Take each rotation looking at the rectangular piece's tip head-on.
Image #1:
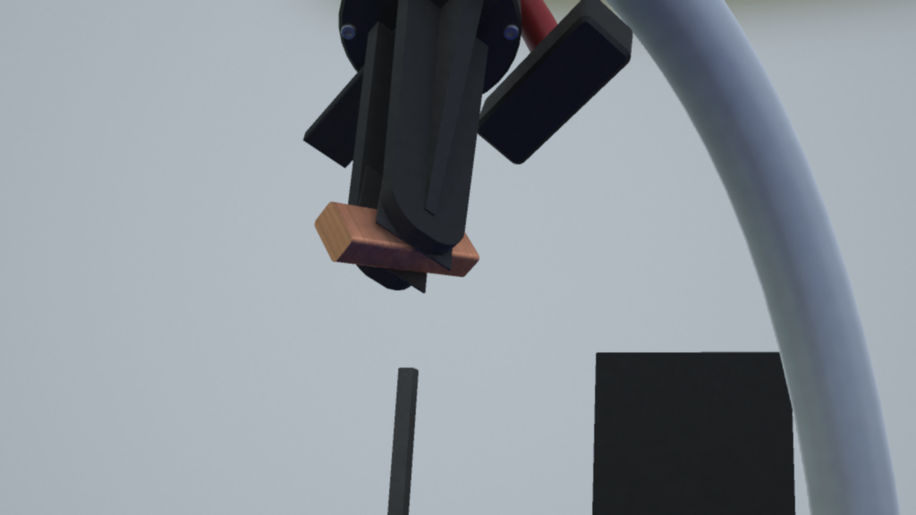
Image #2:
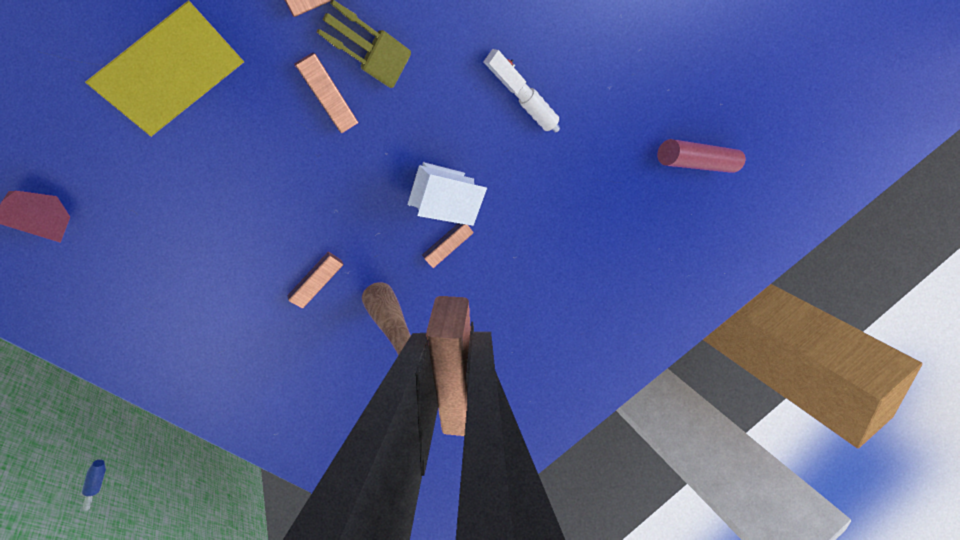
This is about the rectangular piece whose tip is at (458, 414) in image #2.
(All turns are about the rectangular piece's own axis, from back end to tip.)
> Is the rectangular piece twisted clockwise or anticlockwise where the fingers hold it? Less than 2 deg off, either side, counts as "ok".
Anticlockwise

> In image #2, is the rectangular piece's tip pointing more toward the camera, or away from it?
Away
